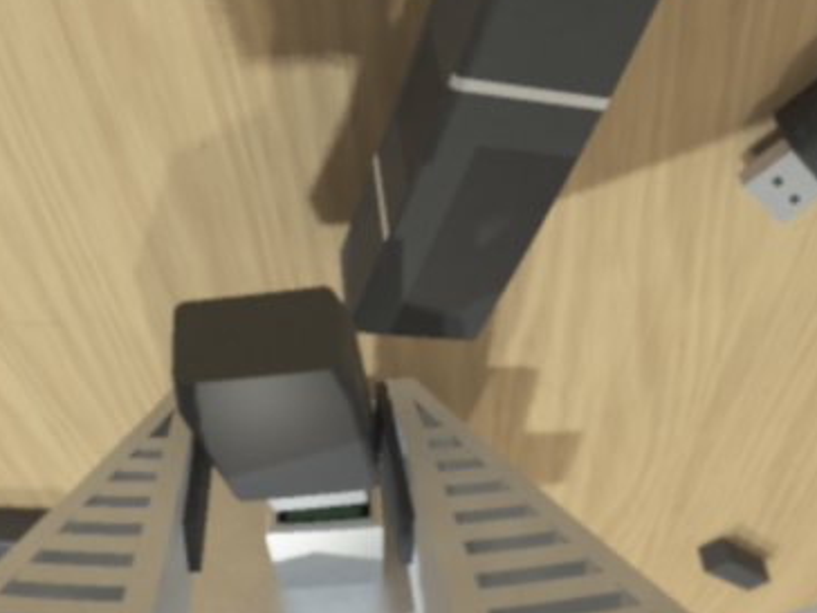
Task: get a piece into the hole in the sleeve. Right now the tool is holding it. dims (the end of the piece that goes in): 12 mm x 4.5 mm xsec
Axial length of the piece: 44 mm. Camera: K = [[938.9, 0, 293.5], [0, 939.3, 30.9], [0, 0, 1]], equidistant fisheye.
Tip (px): (319, 490)
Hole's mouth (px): (323, 505)
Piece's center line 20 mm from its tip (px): (295, 434)
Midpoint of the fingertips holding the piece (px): (294, 408)
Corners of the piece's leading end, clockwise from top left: (272, 479), (365, 469), (368, 502), (273, 511)
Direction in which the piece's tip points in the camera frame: [0.15, 0.72, 0.68]
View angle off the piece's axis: 20.0°
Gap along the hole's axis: 4.7 mm
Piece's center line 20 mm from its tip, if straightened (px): (310, 414)
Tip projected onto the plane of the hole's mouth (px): (321, 505)
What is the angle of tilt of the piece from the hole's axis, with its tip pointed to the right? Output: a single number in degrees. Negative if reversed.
5.2
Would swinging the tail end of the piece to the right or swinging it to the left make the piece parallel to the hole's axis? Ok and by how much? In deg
5.2° right
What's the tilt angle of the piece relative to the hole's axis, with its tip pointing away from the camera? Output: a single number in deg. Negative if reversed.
6.2
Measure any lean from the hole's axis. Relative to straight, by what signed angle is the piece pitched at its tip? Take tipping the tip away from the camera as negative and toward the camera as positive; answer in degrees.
-6.2°
